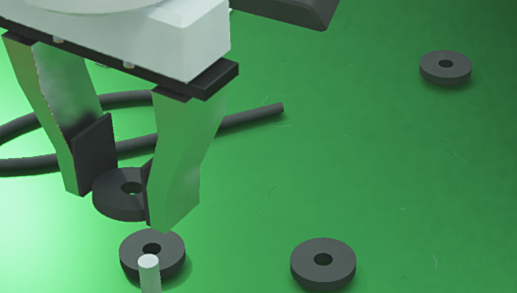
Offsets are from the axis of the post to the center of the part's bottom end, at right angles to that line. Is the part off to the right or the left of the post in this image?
The left
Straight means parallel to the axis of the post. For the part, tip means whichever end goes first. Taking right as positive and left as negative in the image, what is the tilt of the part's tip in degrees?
-6°
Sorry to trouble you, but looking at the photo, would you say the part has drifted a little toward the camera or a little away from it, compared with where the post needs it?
away
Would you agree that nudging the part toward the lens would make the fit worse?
No
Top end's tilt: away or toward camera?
away
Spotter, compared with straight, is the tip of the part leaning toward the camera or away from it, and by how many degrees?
Toward the camera, 4°
